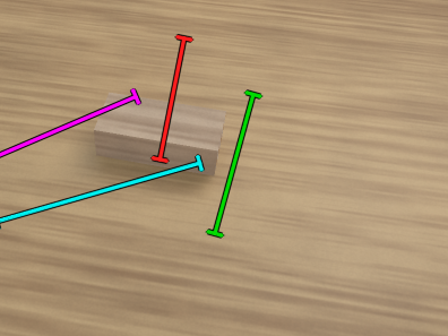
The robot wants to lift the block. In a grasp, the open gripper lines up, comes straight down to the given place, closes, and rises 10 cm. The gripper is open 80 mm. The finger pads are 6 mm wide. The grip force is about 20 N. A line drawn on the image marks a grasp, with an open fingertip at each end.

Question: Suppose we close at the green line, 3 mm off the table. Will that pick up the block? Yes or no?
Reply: No
